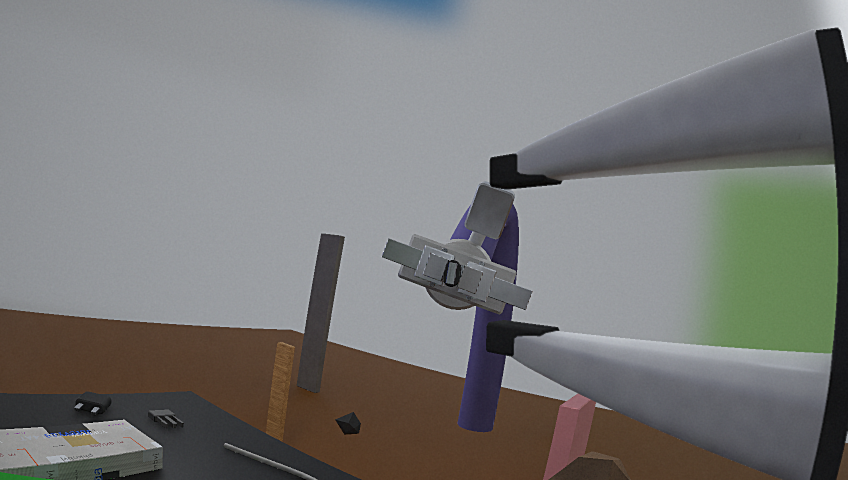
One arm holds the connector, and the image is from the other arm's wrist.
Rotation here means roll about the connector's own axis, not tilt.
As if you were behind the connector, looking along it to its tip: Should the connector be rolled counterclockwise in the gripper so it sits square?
yes

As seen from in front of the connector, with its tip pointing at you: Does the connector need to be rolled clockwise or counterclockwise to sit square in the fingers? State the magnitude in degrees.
clockwise, 11°

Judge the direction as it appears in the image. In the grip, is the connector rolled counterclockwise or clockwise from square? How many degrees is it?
counterclockwise, 11°

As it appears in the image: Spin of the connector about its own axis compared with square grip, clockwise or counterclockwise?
counterclockwise
